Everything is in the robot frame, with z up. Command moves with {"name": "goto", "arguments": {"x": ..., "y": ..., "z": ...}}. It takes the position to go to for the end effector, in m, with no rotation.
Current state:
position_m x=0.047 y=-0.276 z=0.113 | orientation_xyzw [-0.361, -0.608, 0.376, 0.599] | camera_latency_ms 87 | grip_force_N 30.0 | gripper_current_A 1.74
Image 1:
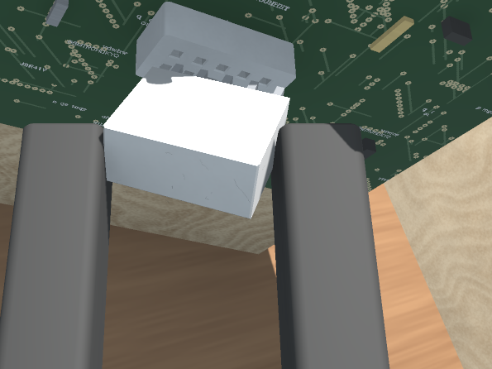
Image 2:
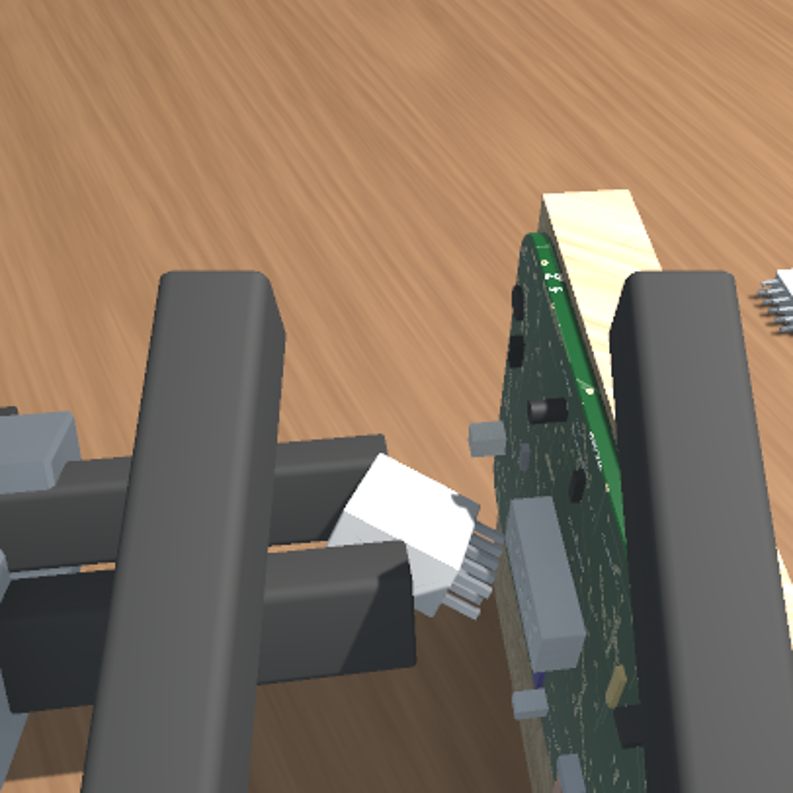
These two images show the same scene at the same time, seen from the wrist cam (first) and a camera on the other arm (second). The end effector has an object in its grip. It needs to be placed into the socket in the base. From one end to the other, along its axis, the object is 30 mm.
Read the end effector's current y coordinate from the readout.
-0.276
